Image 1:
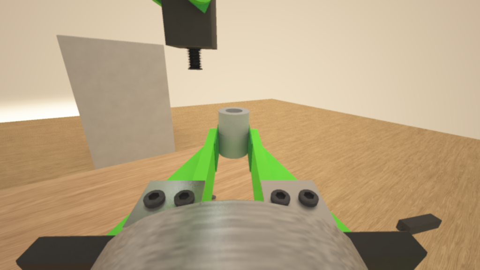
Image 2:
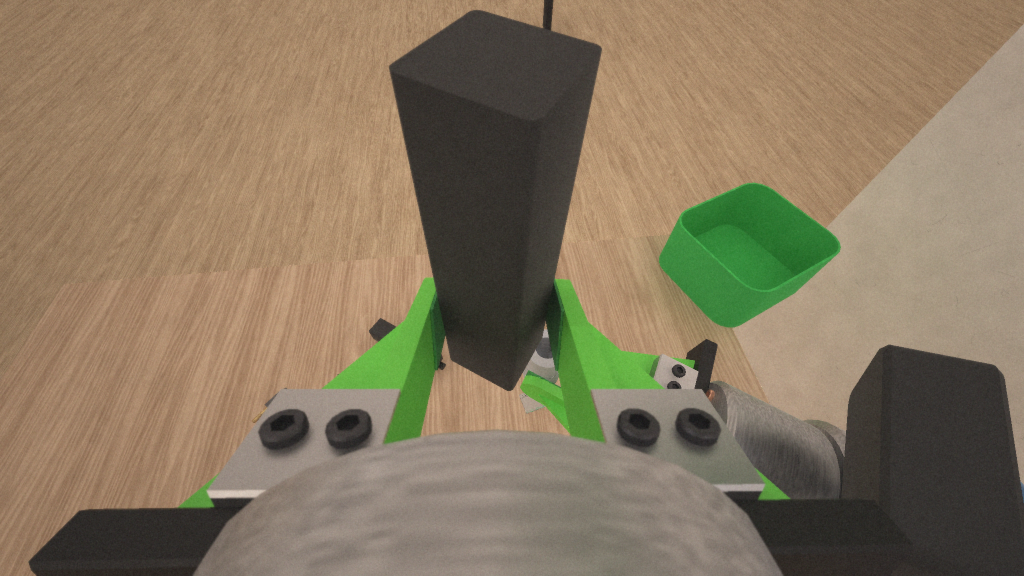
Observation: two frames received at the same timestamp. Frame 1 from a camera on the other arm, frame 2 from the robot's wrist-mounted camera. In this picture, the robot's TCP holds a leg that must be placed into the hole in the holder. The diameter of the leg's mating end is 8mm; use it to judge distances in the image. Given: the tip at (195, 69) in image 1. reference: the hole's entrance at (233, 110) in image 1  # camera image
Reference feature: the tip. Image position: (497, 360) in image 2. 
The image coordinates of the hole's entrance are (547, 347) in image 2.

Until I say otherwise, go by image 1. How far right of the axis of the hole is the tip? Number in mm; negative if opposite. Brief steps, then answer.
Tip at (195, 69), hole at (233, 110)
Gap along the axis ≈ 18.8 mm
Pushed straight in, it lands at (197, 105)
Its miss has a component of 36.2 px left
Scale that way ≈ 1.87 px/mm
Offset = 36.2 / 1.87 = 19.4 mm
So: -19.4
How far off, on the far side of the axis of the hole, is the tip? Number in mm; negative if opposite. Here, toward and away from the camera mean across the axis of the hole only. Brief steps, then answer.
Image 1: tip at (195, 69), hole at (233, 110)
Image 2: tip at (497, 360), hole at (547, 347)
Let g be the gap along the axis, d the offset away from image 1's camera, and s the offset to the right in image 1
s ≈ -19.4 mm
In image 1 it looks 20.9 mm out along the axis: 0.97 g + 0.24 d + 0.03 s = 20.9
In image 2 it looks -14.6 mm across the axis (right is positive): -1.0 d + 0.07 s = -14.6
Solving: g = 18.9 mm, d = 13.2 mm
So: 13.2
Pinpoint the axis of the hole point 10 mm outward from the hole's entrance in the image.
(234, 90)
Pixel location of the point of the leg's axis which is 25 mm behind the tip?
(191, 13)
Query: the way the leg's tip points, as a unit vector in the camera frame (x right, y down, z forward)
[-0.03, 0.92, 0.38]
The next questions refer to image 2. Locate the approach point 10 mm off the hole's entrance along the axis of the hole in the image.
(550, 336)
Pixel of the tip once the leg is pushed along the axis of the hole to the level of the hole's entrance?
(496, 381)
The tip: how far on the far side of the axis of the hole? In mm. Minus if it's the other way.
-16.3
